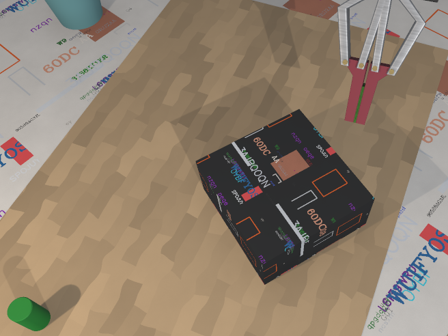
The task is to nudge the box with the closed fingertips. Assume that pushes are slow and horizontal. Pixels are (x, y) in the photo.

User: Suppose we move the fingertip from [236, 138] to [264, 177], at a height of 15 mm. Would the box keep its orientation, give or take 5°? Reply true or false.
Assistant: true
